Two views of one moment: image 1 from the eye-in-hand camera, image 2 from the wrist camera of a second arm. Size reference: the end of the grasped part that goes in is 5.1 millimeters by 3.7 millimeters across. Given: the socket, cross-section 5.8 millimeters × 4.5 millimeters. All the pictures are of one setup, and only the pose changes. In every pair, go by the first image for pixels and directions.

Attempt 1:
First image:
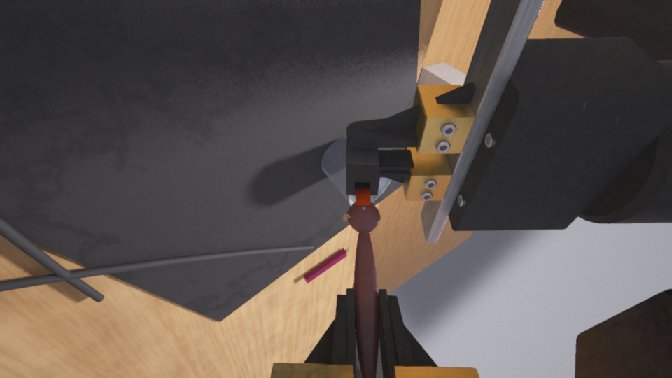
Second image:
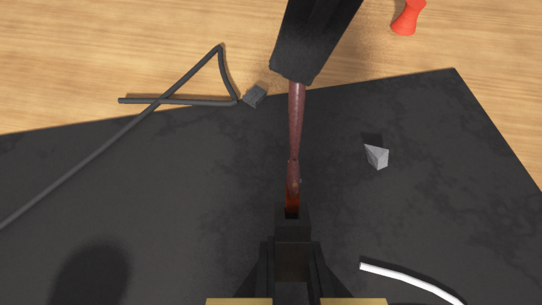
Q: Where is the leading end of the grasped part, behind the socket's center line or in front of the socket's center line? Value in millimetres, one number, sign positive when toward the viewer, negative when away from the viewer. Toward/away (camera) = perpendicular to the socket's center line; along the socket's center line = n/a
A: 0.0
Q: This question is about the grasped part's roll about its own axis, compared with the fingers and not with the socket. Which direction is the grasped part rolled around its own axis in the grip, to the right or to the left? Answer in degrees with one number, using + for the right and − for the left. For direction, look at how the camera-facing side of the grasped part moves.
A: 0.0
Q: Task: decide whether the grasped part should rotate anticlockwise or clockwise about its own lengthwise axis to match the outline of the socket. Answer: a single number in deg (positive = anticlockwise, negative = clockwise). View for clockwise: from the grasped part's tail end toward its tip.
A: 0.0
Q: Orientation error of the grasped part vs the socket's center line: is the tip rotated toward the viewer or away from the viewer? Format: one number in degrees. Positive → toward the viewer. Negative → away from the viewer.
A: 0.0
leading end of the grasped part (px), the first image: x=362, y=190
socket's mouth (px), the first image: x=362, y=186
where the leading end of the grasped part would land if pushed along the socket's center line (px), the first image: x=362, y=186
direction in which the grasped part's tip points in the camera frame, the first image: [0.03, -0.77, 0.63]

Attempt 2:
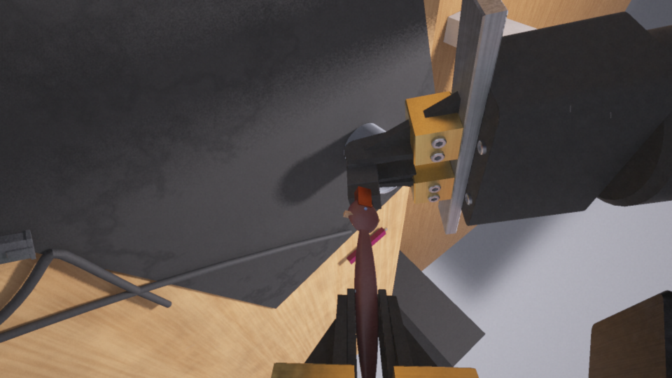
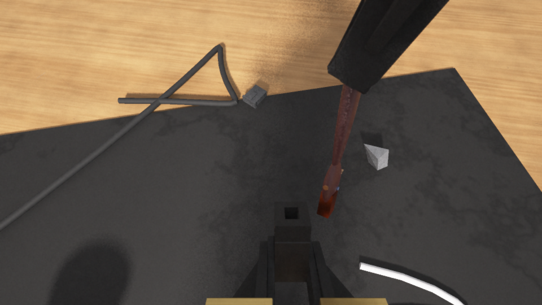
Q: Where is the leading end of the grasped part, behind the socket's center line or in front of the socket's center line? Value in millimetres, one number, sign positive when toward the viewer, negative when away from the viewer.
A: +10.4
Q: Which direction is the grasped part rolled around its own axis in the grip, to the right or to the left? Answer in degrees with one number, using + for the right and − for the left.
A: +20.4
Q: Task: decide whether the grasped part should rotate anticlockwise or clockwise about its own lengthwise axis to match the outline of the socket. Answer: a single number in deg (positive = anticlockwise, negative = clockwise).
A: +31.0
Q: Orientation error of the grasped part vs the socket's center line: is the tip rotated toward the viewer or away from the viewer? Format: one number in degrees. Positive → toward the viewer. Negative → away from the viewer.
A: -5.4
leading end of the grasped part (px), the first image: x=362, y=190
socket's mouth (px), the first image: x=365, y=203
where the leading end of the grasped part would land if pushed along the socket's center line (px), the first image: x=362, y=189
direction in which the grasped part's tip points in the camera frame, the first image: [0.03, -0.77, 0.63]

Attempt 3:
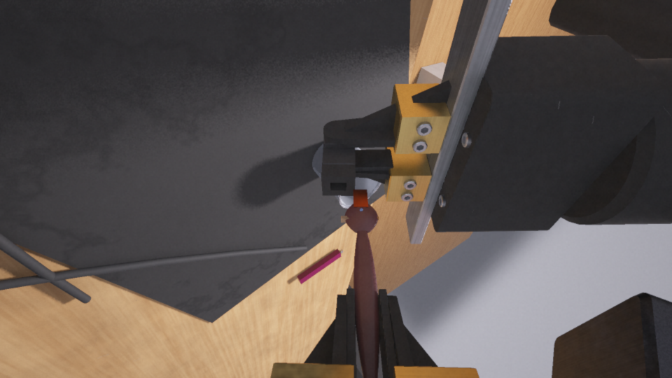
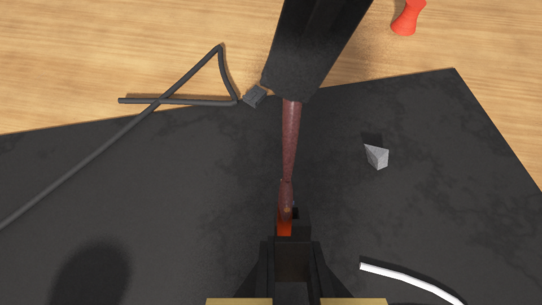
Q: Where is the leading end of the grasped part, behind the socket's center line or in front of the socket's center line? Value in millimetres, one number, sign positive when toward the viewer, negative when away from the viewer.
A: -3.1
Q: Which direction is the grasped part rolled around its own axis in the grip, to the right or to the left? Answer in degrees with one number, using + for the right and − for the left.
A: 0.0
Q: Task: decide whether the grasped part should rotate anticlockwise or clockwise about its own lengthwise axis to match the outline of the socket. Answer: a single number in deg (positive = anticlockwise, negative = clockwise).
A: 0.0
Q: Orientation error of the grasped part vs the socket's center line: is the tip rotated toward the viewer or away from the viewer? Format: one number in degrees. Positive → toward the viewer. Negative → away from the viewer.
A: -1.7
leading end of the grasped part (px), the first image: x=359, y=192
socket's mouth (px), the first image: x=338, y=186
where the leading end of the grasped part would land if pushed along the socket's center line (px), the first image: x=359, y=191
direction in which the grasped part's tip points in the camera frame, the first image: [0.00, -0.75, 0.66]

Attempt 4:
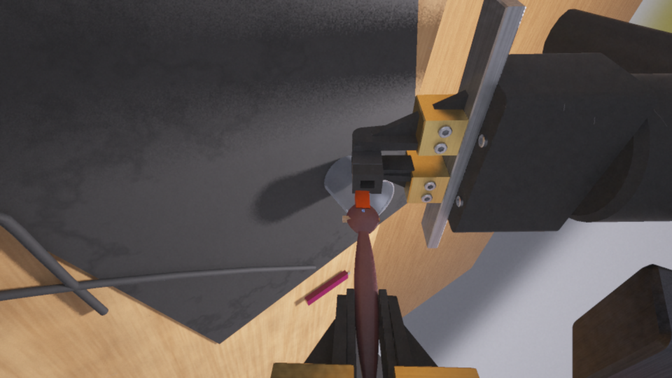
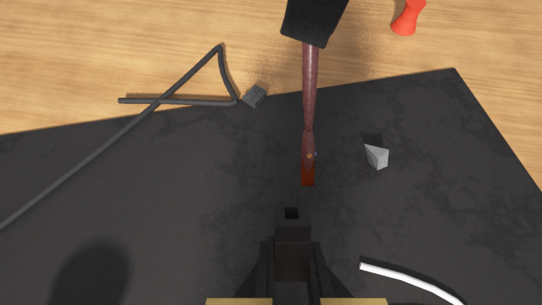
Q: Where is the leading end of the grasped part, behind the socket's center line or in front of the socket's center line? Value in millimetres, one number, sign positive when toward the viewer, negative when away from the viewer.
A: +4.9
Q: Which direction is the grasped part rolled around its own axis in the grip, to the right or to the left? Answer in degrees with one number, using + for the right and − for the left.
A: +3.8
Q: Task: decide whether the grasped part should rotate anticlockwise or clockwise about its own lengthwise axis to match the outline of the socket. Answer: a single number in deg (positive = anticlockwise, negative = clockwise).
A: +3.8
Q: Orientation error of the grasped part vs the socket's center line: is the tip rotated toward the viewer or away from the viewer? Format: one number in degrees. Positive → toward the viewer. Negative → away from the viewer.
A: +2.4
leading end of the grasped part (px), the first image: x=361, y=193
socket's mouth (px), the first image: x=367, y=184
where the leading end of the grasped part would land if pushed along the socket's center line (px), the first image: x=361, y=175
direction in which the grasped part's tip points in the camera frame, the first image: [0.02, -0.74, 0.67]

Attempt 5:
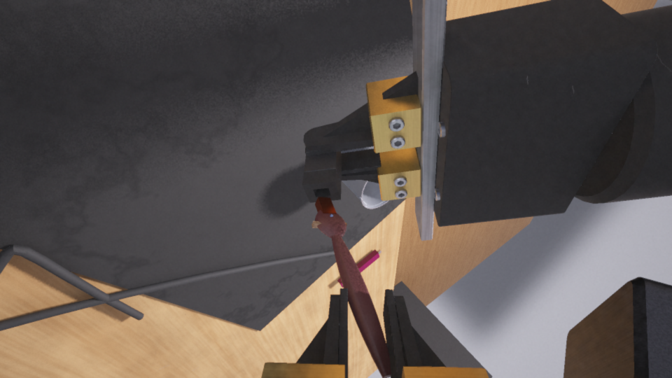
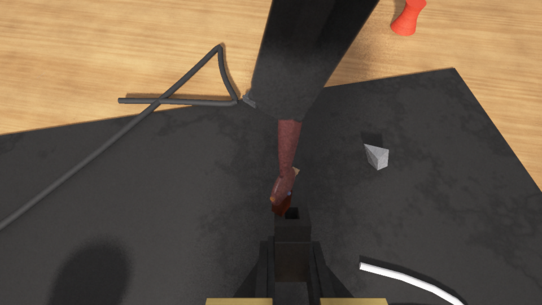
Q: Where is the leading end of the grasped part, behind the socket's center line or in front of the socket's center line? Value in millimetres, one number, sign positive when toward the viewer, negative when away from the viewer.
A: -3.4
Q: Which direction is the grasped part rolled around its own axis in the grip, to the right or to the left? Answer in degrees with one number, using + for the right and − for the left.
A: +22.6
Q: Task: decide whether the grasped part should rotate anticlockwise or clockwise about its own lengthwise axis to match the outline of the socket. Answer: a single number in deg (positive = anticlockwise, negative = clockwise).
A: +33.9
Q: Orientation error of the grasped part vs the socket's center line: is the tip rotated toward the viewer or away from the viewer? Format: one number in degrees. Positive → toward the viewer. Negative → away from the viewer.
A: -7.4
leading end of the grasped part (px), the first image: x=322, y=200
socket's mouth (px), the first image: x=322, y=192
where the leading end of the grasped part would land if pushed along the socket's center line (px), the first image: x=322, y=198
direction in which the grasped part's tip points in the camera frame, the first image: [-0.29, -0.67, 0.68]
